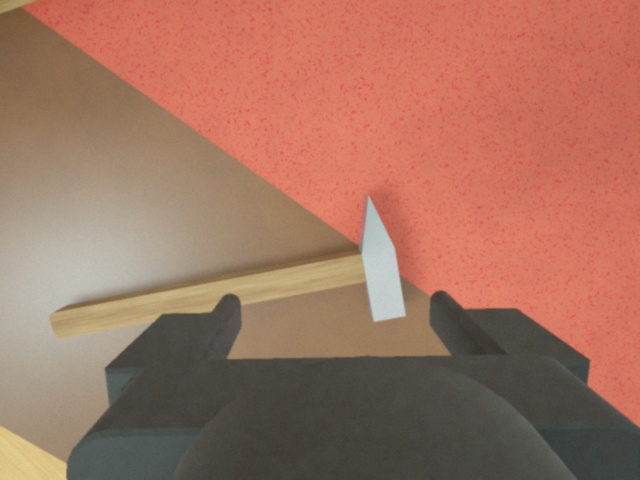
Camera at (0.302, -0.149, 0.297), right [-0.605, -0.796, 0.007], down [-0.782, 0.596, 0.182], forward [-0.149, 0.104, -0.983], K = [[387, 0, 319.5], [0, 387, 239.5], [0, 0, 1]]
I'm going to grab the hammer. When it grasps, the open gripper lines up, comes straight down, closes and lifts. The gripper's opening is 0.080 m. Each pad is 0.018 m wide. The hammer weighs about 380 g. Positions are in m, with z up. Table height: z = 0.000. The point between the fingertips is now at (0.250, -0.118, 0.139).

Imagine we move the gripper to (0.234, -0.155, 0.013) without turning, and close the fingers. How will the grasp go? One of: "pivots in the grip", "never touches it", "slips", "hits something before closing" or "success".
success

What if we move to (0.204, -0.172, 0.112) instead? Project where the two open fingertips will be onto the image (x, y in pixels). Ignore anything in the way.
(393, 299) and (553, 296)

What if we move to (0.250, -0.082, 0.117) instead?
(194, 337) and (355, 335)

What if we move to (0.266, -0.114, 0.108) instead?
(227, 271) and (386, 269)

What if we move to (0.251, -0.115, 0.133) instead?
(237, 309) and (417, 306)
